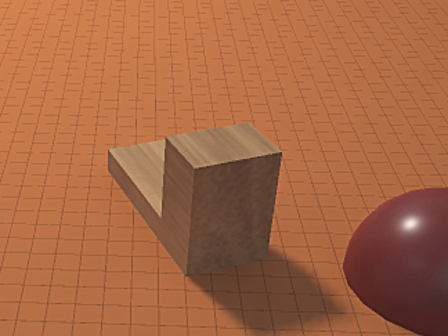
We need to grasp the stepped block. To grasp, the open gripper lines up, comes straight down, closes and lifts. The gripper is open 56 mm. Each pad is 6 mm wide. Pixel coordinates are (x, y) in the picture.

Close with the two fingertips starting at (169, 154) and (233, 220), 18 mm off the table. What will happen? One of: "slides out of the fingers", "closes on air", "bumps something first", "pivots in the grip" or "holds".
bumps something first
